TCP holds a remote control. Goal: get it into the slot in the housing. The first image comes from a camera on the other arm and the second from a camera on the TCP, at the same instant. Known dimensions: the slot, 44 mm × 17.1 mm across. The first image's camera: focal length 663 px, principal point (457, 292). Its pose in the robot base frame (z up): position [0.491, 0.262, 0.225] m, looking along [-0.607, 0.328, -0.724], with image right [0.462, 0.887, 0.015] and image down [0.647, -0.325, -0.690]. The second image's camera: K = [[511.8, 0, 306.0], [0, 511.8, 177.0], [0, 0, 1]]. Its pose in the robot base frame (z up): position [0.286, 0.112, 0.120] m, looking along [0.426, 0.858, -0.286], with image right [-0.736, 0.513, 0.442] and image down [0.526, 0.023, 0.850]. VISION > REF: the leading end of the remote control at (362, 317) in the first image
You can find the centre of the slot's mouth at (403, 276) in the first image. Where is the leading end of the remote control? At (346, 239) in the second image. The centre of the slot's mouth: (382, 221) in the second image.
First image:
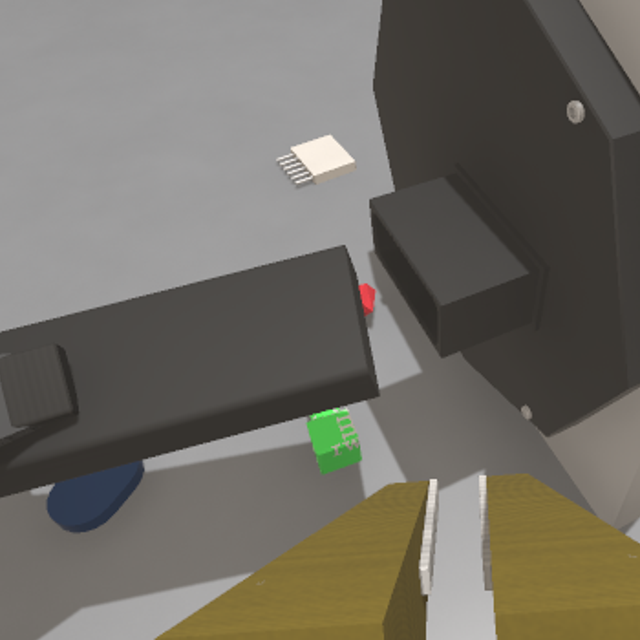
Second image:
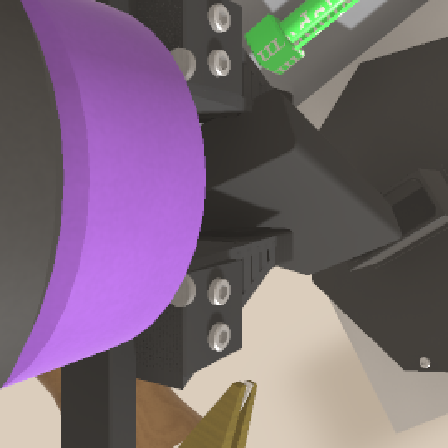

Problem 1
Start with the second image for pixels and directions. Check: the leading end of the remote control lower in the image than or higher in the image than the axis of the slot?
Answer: Lower
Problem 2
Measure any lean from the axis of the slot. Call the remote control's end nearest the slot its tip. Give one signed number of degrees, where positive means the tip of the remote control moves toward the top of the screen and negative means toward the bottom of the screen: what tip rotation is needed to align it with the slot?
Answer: 13
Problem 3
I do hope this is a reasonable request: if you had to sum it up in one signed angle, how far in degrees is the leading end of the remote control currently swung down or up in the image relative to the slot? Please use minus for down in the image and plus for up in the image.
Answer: -13°
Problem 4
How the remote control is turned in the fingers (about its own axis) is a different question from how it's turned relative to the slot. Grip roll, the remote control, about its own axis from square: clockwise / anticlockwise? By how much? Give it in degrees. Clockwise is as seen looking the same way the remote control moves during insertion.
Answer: Anticlockwise, 25 deg
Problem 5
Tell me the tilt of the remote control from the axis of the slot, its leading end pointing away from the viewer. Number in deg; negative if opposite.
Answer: 11
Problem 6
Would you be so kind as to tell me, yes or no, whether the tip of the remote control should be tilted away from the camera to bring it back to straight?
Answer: No
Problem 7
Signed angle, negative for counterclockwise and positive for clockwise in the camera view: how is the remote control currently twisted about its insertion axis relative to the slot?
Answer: 6°
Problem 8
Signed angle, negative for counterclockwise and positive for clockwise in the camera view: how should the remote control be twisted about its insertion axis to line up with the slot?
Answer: -6°
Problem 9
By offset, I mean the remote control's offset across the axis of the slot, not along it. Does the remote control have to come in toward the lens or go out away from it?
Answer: in
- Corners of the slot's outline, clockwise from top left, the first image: (372, 210), (436, 306), (437, 347), (376, 251)
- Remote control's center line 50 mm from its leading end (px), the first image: (179, 365)
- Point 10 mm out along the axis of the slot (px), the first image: (371, 287)
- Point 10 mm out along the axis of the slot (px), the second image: (373, 222)
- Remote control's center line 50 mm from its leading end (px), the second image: (297, 211)
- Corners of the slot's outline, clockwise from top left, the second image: (333, 229), (415, 176), (437, 213), (351, 263)
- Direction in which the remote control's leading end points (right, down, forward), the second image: [0.37, 0.28, 0.89]
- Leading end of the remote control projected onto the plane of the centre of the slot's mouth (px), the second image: (364, 236)
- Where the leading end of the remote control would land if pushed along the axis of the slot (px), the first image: (418, 297)
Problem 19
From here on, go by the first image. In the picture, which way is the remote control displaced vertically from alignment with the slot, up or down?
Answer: Down
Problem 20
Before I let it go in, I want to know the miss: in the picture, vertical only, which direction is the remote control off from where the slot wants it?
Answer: Down
